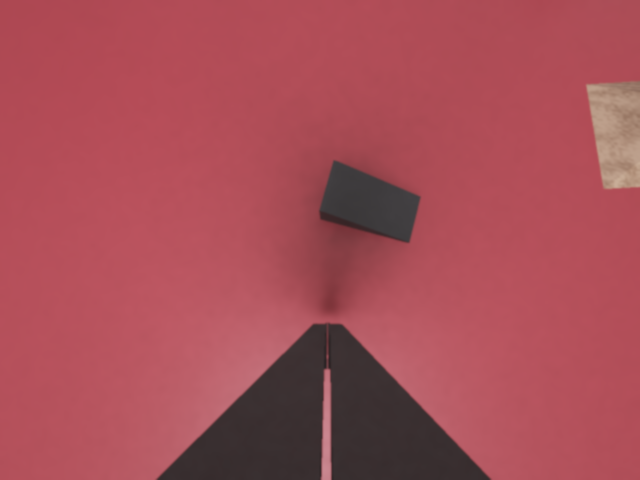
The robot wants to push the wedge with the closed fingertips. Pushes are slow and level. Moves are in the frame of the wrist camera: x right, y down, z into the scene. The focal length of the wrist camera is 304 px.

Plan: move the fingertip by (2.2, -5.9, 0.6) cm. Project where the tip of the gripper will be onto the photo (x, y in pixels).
(374, 198)

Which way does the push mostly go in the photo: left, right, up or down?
up

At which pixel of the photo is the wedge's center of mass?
(360, 202)

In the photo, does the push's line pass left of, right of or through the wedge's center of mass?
Right of it

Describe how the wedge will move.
It slides, and turns counterclockwise by about 25° (seen from above).
